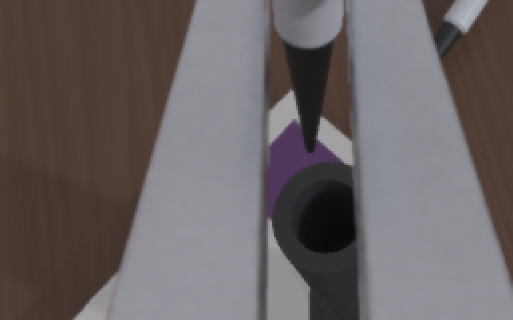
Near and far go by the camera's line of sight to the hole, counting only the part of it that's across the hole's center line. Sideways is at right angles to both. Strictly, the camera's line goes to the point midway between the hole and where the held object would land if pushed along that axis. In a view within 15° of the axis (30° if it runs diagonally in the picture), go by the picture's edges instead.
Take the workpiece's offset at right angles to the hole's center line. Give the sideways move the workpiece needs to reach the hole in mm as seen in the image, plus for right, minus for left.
-2.8 mm

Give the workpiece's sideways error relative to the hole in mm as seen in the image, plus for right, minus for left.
+2.8 mm

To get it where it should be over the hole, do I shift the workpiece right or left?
left

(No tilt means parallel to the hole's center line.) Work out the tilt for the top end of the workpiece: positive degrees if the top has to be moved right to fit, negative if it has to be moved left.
-13°

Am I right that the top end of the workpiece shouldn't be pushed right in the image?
Yes
